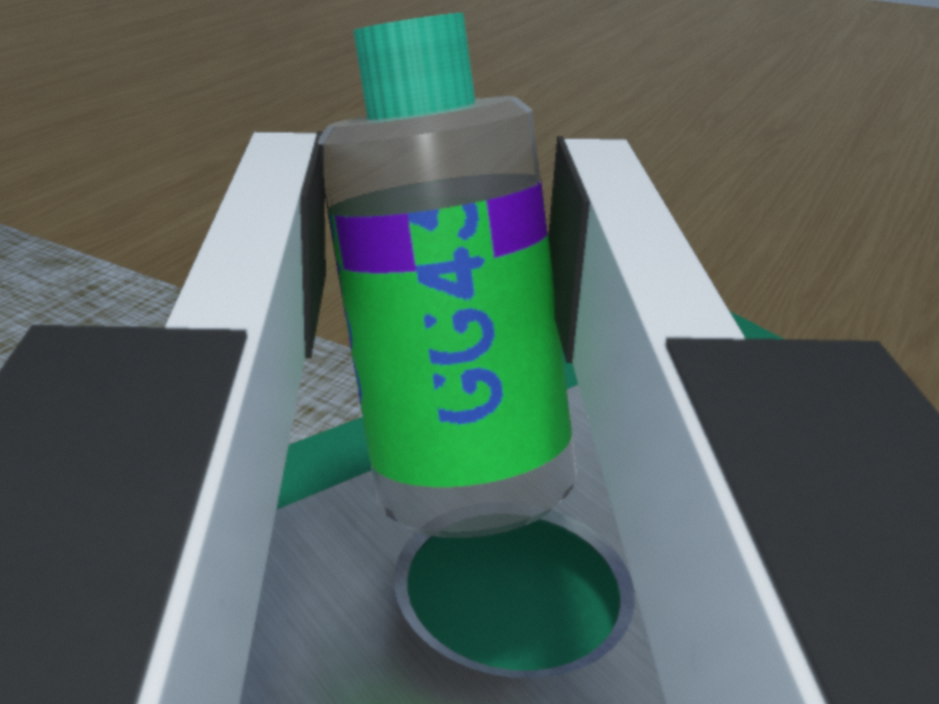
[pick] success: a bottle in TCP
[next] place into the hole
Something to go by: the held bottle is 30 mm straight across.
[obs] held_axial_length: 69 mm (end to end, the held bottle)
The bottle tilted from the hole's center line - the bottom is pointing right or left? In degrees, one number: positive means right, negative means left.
12

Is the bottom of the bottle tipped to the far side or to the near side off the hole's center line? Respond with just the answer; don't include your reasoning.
near side

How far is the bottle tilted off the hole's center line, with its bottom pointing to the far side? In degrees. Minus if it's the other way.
-14

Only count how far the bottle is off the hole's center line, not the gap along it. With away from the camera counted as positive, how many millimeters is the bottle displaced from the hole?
2.3 mm

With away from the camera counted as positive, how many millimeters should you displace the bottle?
-2.3 mm

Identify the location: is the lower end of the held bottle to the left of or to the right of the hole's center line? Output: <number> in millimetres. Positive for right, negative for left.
-6.4

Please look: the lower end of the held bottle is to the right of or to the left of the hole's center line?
left
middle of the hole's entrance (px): (513, 580)
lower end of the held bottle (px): (477, 495)
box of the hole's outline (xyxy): [407, 509, 620, 666]
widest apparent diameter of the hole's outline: 215 px
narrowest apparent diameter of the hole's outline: 153 px
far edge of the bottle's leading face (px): (486, 459)
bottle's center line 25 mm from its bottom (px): (454, 336)
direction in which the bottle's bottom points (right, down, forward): [0.15, 0.96, 0.22]
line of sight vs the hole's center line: 46°
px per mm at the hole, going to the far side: 4.7
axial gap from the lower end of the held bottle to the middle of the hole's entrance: 14.0 mm
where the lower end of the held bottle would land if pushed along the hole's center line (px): (473, 565)
